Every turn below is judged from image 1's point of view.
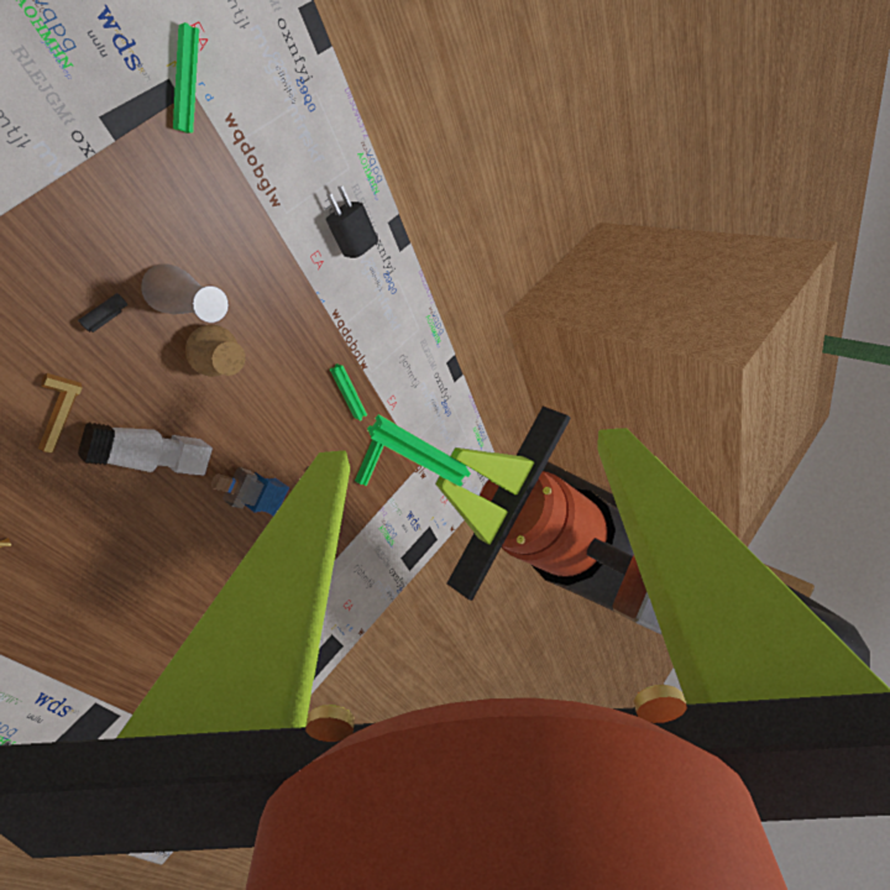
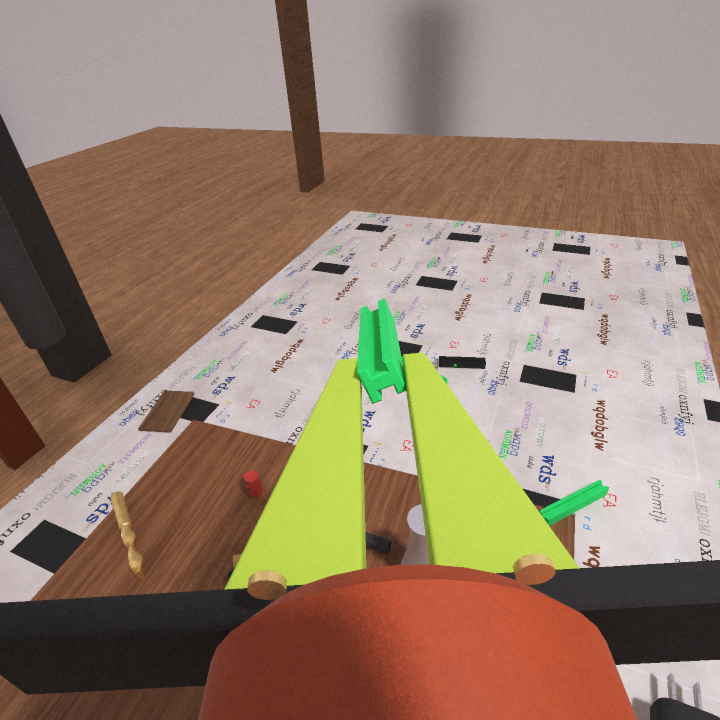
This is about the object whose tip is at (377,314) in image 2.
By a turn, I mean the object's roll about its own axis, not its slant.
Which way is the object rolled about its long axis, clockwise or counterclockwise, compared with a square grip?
clockwise

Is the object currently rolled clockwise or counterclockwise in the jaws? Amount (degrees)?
19 degrees clockwise
